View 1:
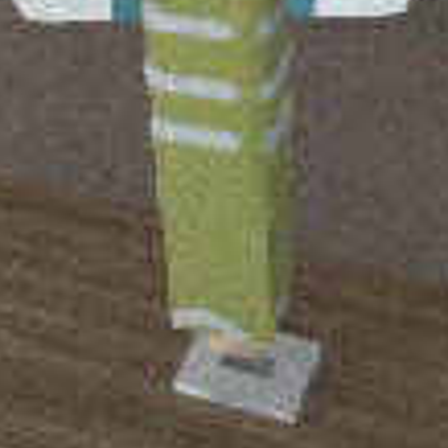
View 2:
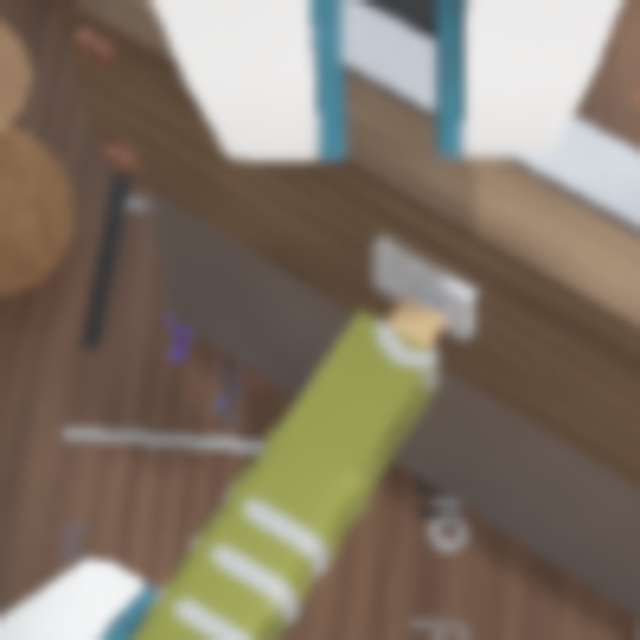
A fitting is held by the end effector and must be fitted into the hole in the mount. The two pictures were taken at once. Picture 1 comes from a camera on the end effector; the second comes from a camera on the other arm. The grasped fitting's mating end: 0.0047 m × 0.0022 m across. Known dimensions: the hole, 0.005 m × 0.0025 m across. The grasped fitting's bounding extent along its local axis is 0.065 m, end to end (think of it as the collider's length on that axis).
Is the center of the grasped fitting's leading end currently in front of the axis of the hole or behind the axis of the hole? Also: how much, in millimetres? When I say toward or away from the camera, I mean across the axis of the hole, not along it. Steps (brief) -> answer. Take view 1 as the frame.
View 1: tip at (235, 346), hole at (248, 362)
View 2: tip at (424, 311), hole at (421, 293)
Let g be the gap along the axis, d the offset away from view 1's camera, and s the offset to the right in view 1
s ≈ -1.3 mm
In view 1 it looks 1.4 mm out along the axis: 0.66 g + 0.75 d = 1.4
In view 2 it looks 1.3 mm out along the axis: 0.91 g + 0.34 d + 0.22 s = 1.3
Solving: g = 1.6 mm, d = 0.5 mm
=> 0.5 mm behind

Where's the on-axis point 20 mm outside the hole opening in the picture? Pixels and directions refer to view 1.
(251, 204)

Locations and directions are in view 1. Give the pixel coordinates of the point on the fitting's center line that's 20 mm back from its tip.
(225, 183)

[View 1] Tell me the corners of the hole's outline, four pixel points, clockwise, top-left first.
(227, 346), (278, 359), (270, 379), (218, 365)

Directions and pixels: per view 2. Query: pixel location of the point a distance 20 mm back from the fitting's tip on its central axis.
(320, 465)

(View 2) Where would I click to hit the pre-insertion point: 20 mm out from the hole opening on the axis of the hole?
(309, 440)

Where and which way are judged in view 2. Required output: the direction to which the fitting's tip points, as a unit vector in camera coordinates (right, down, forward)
[0.53, -0.71, 0.46]

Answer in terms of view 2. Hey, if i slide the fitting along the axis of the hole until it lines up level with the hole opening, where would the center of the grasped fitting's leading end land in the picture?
(432, 300)

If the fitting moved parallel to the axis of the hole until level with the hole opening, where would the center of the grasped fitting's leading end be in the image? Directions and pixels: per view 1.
(235, 356)
